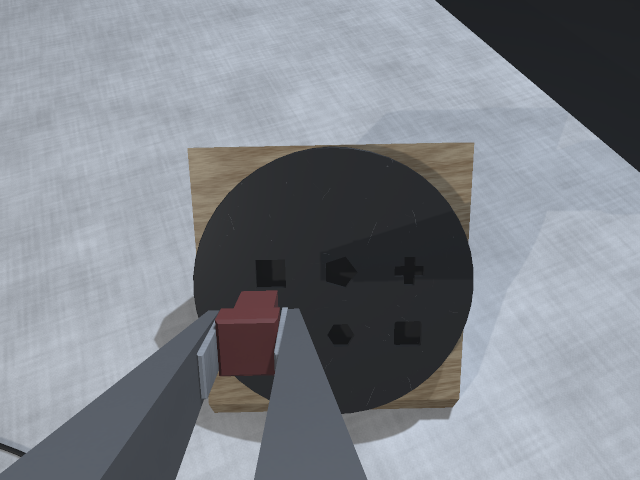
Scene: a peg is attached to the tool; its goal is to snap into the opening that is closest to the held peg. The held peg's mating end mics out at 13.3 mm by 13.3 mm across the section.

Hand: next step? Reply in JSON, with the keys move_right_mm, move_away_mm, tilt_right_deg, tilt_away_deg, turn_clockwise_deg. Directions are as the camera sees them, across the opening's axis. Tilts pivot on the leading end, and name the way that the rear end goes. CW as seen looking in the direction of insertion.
{"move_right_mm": -0.2, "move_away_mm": -0.1, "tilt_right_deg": 0, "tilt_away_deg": 0, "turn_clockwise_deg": 0}
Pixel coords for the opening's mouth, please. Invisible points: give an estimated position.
(270, 274)
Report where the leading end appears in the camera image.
(260, 307)
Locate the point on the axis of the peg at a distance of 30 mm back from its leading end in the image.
(249, 343)
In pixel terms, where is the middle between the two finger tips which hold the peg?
(255, 326)
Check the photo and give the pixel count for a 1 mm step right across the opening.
2.2
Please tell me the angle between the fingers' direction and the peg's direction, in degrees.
0 degrees
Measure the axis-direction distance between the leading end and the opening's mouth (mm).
42 mm
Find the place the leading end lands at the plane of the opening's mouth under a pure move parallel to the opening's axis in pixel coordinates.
(270, 274)
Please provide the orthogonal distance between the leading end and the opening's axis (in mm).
0 mm
